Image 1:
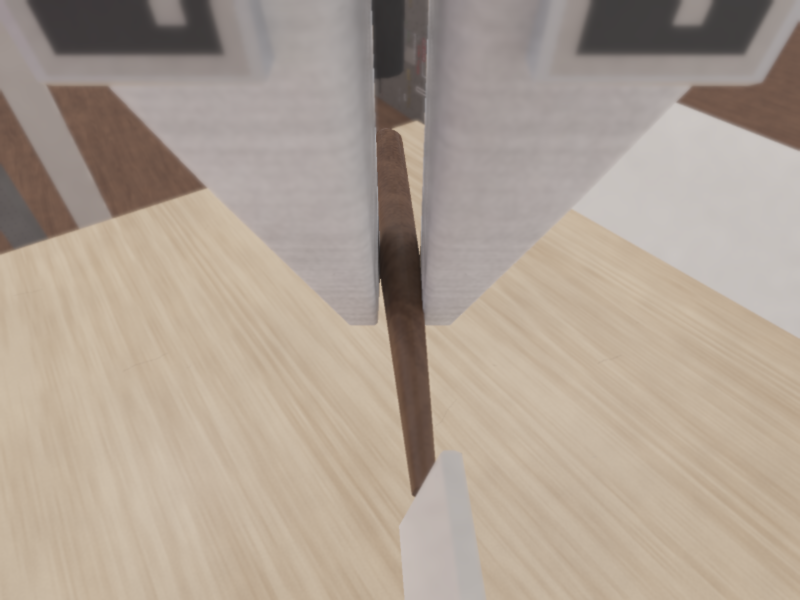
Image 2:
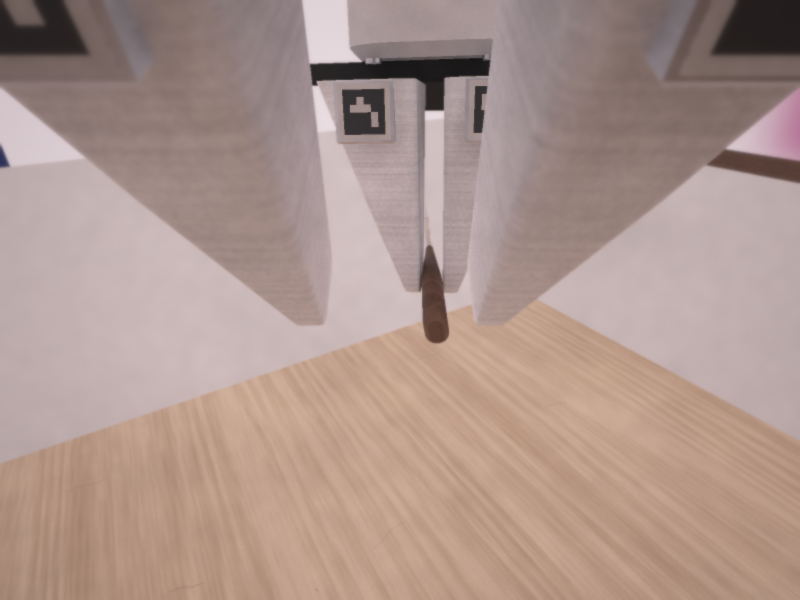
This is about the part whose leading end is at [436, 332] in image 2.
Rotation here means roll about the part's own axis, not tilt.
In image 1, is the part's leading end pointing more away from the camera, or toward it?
away
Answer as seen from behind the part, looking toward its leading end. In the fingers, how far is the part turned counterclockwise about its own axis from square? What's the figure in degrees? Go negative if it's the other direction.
-9.0
